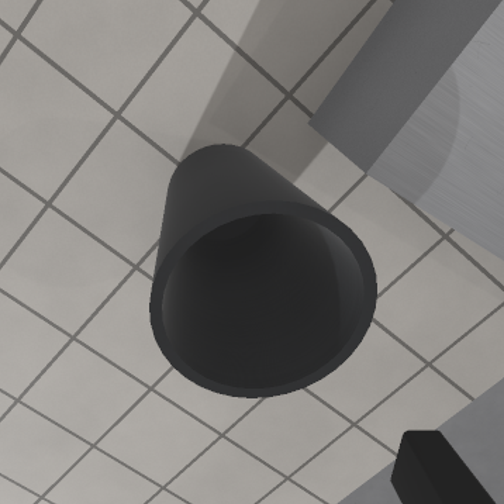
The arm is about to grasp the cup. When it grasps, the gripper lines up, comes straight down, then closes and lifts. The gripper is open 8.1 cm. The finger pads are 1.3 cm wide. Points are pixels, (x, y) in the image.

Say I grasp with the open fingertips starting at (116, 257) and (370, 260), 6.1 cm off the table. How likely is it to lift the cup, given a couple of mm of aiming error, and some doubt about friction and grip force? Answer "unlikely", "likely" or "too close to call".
likely
